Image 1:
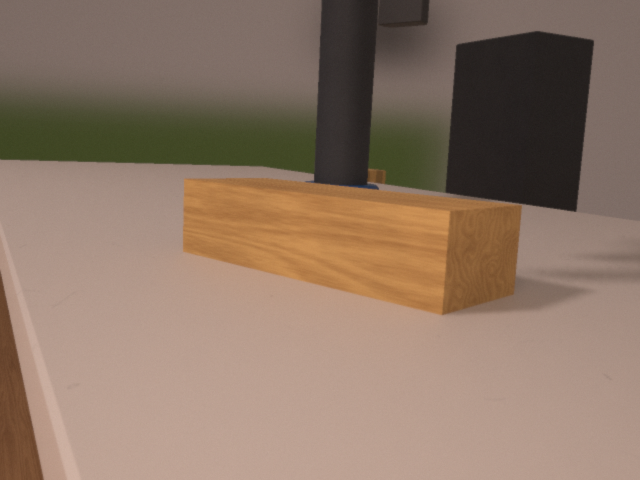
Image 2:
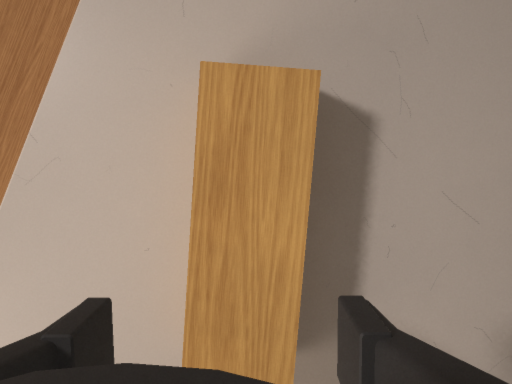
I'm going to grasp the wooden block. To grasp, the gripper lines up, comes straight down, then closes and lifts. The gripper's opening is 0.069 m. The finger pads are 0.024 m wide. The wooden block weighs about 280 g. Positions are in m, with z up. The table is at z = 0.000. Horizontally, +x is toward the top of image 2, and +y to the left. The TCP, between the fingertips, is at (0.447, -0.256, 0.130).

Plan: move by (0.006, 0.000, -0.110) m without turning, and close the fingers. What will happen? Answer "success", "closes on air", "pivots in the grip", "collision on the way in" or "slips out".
collision on the way in

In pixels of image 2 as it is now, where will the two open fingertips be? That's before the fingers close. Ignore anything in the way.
(183, 241) and (298, 240)
